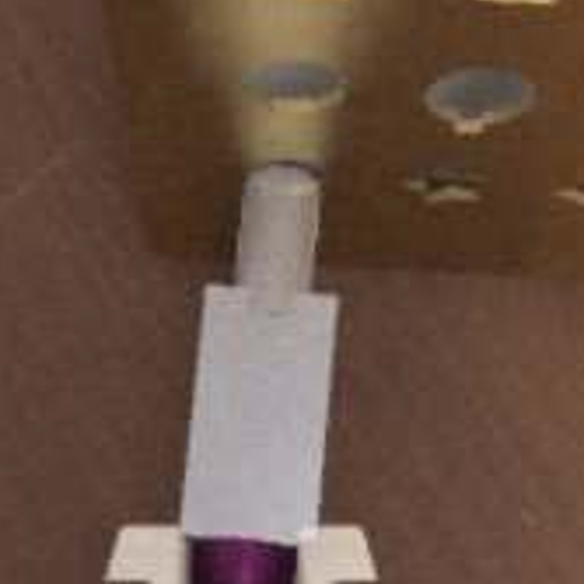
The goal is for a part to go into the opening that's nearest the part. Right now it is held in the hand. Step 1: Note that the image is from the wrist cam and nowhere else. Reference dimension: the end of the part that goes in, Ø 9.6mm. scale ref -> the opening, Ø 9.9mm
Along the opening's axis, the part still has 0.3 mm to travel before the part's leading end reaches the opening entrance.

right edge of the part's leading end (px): (315, 183)
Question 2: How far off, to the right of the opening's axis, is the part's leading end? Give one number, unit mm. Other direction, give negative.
-0.6
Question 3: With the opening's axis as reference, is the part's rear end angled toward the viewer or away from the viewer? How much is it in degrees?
away, 1 degree
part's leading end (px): (283, 180)
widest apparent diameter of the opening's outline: 78 px
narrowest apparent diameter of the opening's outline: 35 px
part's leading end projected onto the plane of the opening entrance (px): (283, 178)
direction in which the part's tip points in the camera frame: [0.10, -0.98, 0.16]
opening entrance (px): (288, 178)
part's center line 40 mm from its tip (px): (252, 488)
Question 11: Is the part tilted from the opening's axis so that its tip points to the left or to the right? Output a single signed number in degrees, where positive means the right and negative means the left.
2
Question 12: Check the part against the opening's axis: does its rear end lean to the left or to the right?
left
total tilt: 2 degrees
